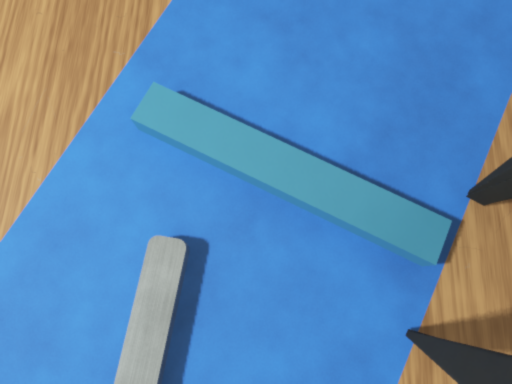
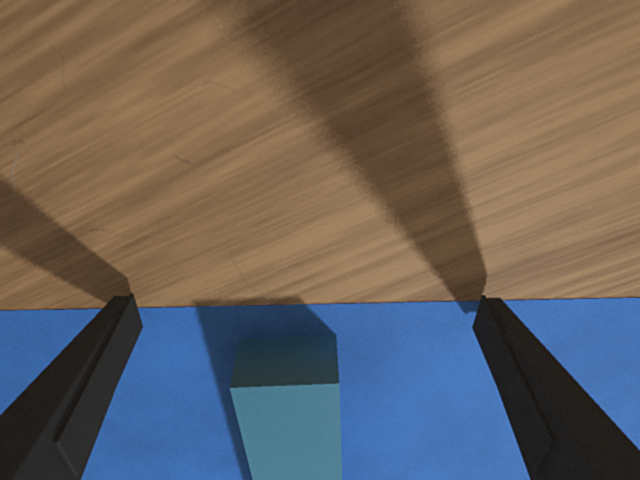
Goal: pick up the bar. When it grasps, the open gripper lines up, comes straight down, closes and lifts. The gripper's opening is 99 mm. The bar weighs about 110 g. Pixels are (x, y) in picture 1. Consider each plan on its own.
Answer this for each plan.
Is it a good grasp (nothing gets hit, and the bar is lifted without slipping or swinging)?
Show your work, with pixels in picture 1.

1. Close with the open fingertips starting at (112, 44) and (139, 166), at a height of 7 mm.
Way in: clear.
The fingers overlap it by 11 mm from their tips.
They only catch its edge, so the first finger pushes it aside.
Answer: No.

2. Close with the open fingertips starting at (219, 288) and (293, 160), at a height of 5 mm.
Way in: a finger hits the bar at (305, 157).
Answer: No.

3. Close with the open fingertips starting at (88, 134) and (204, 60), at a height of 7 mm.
Way in: clear.
The fingers overlap it by 12 mm from their tips.
They meet a corner or a slope.
That's too steep for friction to hold.
Answer: No.

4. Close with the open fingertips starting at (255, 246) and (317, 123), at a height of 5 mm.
Way in: clear.
The fingers overlap it by 14 mm from their tips.
Width at the pads: 30 mm
Once gripped, the pads press on it head-on.
Weight: about 110 g
Center of mass: (285, 172), 5 mm horizontally from the middle of where it's gripped
The pads can hold that.
Answer: Yes.

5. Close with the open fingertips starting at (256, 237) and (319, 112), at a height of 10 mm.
Way in: clear.
The fingers overlap it by 9 mm from their tips.
Width at the pads: 30 mm
Once gripped, the pads press on it head-on.
Weight: about 110 g
Center of mass: (285, 172), 3 mm horizontally from the middle of where it's gripped
The pads can hold that.
Answer: Yes.
